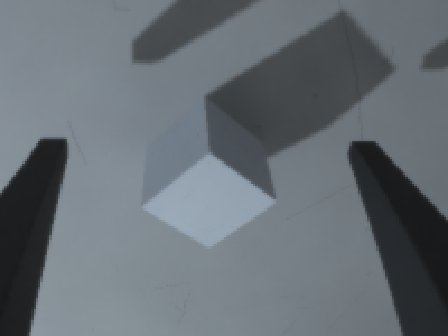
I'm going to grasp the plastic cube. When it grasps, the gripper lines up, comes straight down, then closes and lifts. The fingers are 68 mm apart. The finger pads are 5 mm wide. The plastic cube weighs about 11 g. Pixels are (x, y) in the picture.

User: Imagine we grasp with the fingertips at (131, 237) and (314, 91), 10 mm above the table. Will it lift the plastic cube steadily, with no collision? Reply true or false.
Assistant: true
